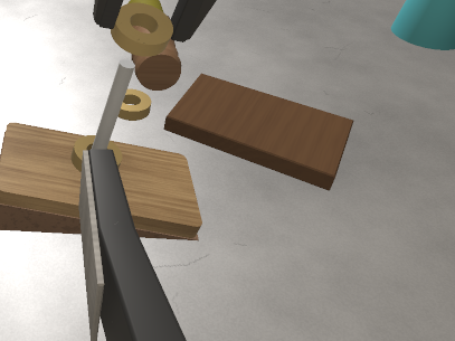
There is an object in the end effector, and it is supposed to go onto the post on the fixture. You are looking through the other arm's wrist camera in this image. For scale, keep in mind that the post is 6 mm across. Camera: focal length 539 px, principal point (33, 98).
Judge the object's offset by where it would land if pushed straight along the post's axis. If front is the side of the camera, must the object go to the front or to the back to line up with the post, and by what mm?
To the back, 2.4 mm.

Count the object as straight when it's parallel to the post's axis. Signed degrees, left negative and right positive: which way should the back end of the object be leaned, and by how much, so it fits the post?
-3°

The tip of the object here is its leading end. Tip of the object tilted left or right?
Left

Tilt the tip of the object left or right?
Right

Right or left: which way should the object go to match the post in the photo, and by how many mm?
Left, 0.7 mm

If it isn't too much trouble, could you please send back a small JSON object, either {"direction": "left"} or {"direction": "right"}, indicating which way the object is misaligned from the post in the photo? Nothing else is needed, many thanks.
{"direction": "right"}

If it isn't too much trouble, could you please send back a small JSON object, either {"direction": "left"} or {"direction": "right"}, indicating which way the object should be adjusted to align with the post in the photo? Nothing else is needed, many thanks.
{"direction": "left"}

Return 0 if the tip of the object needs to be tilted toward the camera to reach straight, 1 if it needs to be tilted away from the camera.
0

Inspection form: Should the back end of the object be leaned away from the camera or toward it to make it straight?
The back end should be leaned 16° away from the camera.

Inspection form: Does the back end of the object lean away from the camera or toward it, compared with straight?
The back end leans 16° toward the camera.
